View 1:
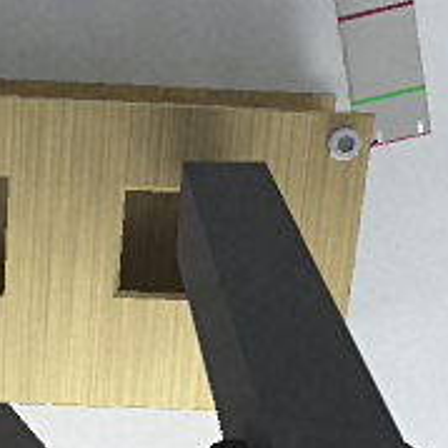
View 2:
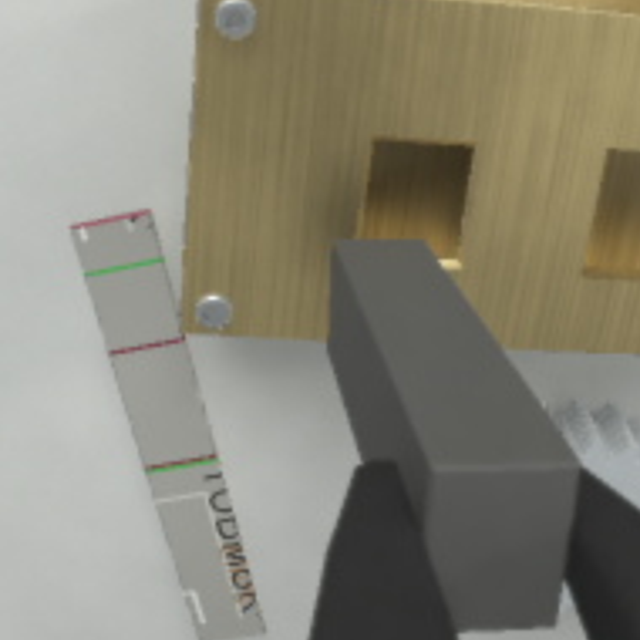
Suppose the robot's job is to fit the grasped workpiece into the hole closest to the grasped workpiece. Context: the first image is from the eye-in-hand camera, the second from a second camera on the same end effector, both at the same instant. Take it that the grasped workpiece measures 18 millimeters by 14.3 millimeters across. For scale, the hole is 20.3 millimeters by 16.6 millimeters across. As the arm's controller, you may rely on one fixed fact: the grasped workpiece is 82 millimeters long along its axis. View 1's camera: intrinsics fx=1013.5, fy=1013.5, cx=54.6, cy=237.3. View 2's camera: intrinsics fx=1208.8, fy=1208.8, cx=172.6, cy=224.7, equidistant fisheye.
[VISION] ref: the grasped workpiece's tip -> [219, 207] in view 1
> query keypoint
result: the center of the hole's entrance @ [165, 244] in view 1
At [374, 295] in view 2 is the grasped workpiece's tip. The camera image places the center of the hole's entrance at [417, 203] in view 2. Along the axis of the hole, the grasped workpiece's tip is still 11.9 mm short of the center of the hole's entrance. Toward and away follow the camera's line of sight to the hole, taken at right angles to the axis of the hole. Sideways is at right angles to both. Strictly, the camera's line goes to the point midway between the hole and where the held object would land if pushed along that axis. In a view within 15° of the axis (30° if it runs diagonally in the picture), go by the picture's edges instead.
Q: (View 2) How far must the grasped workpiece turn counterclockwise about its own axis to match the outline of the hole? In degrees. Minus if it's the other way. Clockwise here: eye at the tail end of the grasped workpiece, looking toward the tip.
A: -3.0
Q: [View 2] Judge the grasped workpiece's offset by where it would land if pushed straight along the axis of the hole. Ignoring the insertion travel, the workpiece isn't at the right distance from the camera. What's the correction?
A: Bring it closer to the camera.
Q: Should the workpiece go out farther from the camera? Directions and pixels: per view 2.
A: No
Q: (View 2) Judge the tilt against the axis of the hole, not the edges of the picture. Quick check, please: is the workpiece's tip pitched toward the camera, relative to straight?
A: No
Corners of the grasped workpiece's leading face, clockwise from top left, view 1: [184, 162], [261, 162], [252, 249], [178, 250]
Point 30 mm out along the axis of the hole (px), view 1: [189, 296]
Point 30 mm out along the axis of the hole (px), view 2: [450, 293]
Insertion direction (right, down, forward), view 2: [0.03, -0.43, 0.90]
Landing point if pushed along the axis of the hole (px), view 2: [365, 260]
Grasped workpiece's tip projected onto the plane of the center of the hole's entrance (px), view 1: [207, 191]
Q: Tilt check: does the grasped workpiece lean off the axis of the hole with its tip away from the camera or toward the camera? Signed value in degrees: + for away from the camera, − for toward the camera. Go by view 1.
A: -9.8
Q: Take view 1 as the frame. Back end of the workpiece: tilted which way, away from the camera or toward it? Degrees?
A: Away from the camera, 9.8°
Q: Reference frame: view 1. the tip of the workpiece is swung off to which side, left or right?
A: right
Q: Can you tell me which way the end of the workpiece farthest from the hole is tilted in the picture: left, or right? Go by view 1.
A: Left
